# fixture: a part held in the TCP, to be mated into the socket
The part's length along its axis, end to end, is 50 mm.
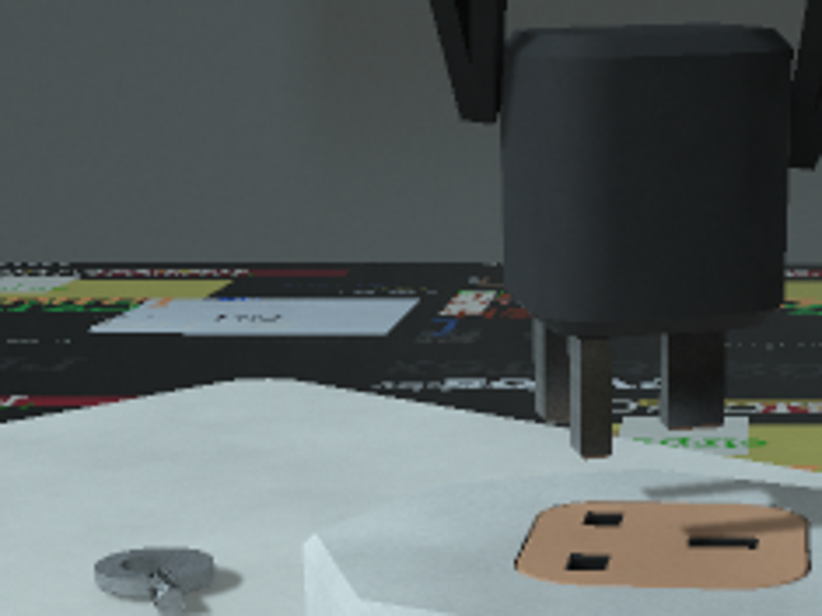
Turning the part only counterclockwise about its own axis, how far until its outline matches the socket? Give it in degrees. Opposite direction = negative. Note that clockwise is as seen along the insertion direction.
-19

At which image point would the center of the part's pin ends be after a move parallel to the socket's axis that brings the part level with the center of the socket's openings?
(637,518)

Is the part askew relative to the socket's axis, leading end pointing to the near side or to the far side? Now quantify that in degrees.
Far side, 1°

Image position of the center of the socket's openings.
(666,541)

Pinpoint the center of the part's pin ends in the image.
(639,430)

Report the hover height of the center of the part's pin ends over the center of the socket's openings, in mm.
12.2 mm

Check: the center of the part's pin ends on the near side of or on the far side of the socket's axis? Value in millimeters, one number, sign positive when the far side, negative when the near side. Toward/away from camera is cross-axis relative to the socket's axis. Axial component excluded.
11.8
